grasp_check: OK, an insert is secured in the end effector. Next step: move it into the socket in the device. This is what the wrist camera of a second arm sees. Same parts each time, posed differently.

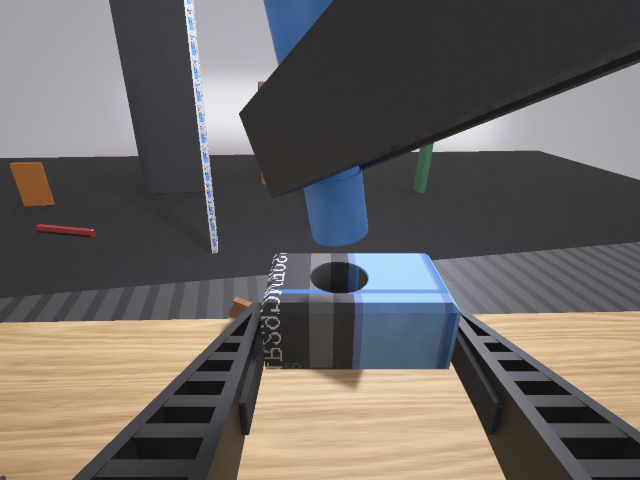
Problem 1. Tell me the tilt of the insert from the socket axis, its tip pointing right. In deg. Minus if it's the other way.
9
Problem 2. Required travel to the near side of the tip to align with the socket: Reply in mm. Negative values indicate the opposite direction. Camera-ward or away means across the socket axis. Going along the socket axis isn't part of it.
0.2
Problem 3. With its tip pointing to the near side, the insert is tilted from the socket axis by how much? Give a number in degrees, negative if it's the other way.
1
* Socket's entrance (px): [339, 276]
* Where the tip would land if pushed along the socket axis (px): [339, 276]

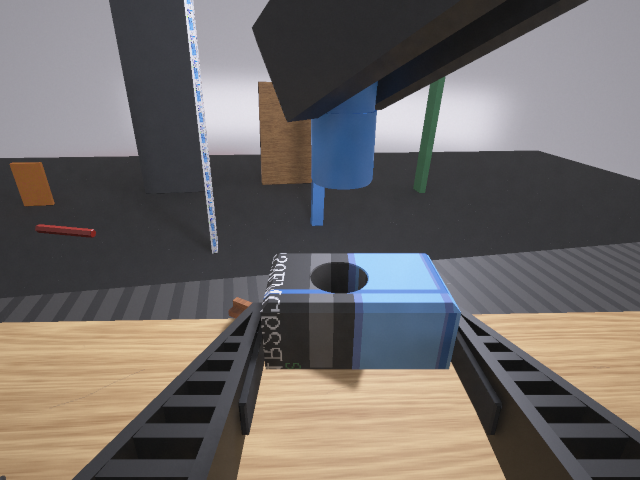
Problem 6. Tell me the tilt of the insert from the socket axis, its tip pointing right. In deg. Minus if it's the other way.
0
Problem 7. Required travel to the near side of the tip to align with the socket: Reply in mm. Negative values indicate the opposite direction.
0.0
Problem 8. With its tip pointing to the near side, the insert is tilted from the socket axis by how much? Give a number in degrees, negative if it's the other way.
0
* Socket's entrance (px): [339, 276]
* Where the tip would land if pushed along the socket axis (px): [339, 276]

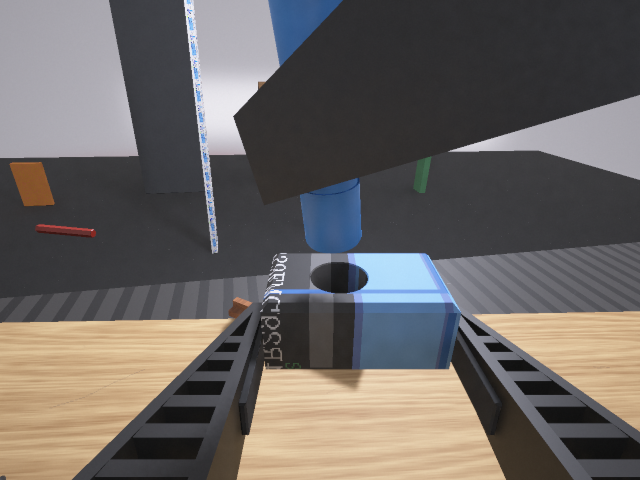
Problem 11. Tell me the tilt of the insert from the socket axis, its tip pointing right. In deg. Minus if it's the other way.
5
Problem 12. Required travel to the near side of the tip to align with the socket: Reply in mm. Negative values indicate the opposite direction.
0.5
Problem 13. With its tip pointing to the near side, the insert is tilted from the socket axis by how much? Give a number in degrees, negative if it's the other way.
-7
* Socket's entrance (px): [339, 276]
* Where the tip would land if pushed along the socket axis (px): [332, 275]

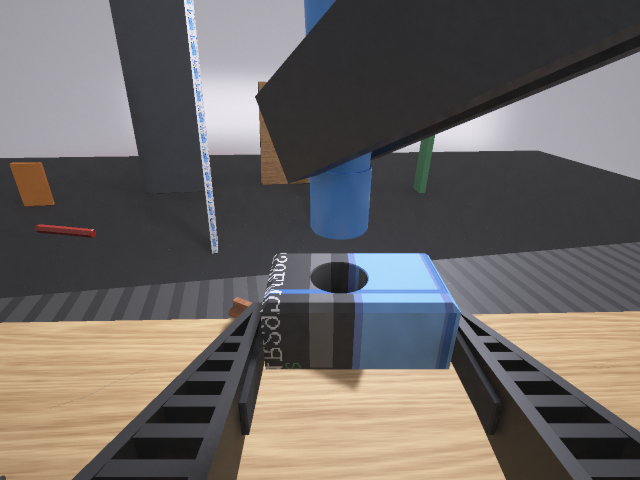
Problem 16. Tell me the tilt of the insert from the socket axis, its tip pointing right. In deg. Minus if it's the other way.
0
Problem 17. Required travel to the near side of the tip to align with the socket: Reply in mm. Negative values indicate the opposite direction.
-0.3
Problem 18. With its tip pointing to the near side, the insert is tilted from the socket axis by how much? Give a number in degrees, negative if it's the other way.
0
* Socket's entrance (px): [339, 276]
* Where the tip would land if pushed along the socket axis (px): [337, 277]

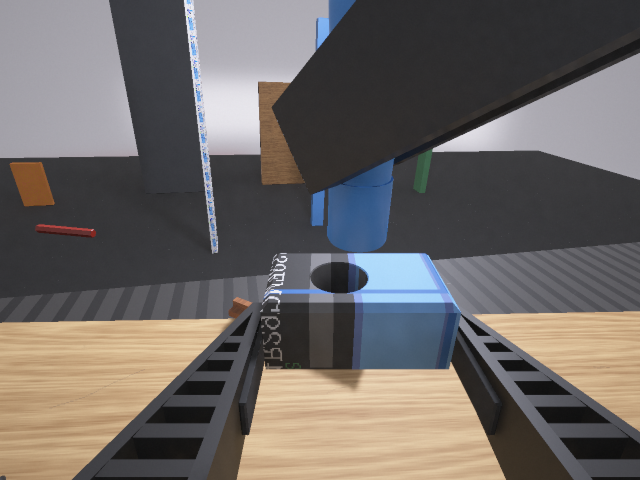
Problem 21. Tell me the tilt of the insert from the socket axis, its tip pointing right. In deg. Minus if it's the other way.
-1
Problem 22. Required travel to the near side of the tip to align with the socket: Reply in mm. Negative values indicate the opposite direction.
-2.5
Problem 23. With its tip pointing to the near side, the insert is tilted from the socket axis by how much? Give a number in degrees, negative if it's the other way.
-3
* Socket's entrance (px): [339, 276]
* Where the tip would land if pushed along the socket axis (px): [354, 283]

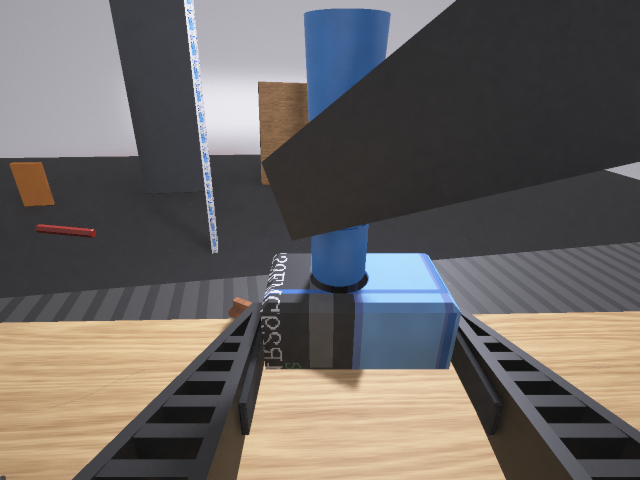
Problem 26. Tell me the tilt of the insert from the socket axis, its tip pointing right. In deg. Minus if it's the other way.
0
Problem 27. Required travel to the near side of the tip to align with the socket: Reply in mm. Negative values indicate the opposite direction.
0.3
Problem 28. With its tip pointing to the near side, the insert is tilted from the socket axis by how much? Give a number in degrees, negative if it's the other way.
0
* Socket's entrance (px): [339, 276]
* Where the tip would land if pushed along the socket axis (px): [338, 275]

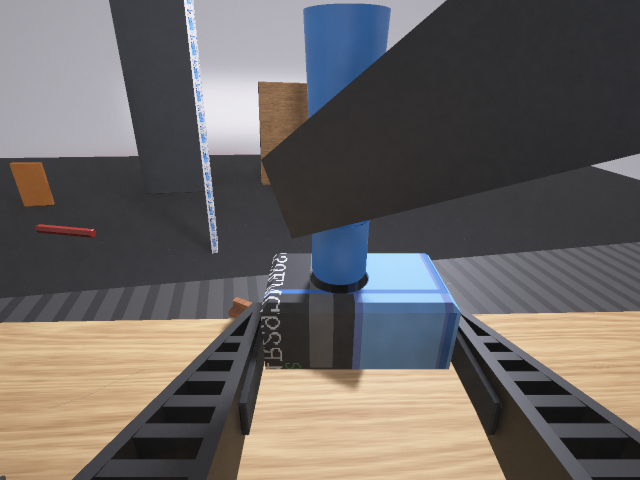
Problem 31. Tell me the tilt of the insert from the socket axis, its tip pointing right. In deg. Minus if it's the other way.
0
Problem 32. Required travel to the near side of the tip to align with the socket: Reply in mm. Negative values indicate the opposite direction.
0.1
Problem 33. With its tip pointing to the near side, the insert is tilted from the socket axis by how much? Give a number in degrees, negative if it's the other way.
0
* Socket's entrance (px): [339, 276]
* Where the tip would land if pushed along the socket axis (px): [338, 276]

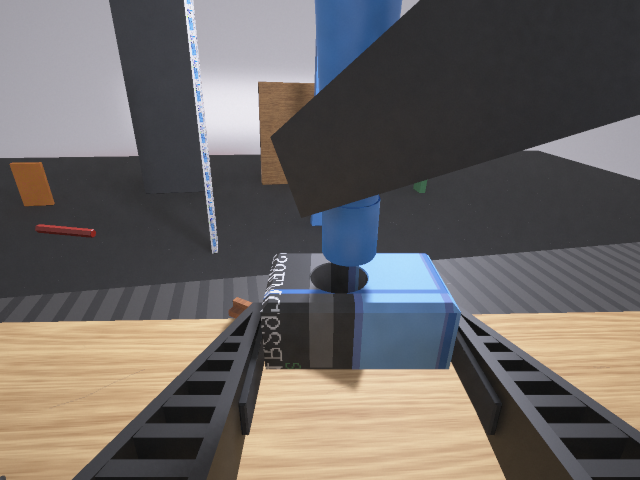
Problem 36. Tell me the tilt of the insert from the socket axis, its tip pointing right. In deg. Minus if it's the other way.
0
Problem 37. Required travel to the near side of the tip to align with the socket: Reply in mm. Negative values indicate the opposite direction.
1.5
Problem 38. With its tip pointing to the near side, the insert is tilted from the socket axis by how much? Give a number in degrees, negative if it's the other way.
-2
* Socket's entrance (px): [339, 276]
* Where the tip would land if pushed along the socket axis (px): [348, 273]
